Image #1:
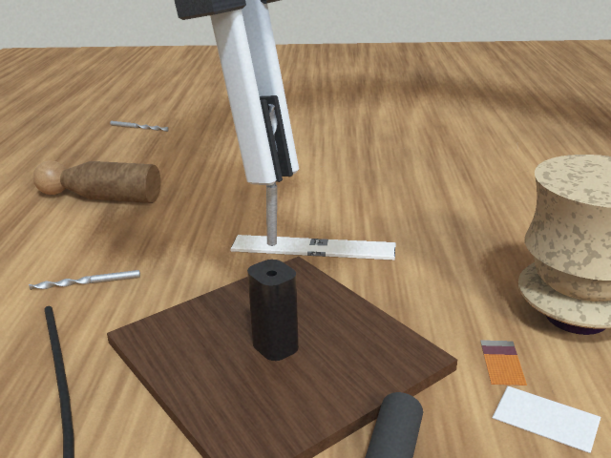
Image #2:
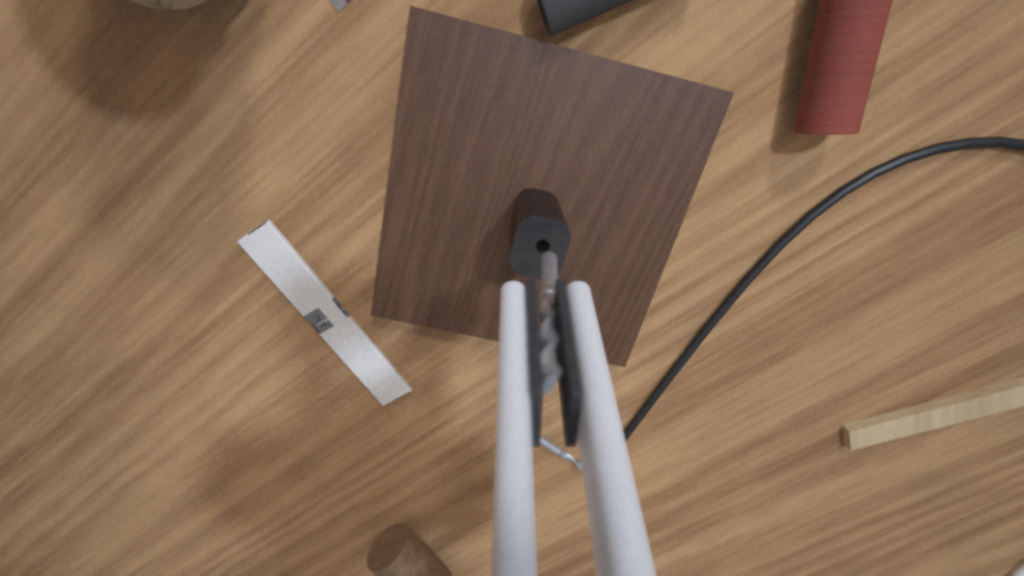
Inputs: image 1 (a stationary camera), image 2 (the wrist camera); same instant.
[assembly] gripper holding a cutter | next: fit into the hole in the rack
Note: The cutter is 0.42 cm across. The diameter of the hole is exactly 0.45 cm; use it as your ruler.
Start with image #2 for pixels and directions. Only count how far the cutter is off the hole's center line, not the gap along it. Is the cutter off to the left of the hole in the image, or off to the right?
It's off to the right.

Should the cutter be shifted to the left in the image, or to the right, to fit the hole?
It should be shifted to the left.

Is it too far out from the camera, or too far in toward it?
Too far in toward the camera, 1.4 mm.

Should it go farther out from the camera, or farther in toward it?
Farther out from the camera, 1.4 mm.

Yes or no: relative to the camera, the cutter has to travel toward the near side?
No

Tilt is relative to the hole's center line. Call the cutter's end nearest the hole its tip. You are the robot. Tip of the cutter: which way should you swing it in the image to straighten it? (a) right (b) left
b

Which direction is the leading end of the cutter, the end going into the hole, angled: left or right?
right
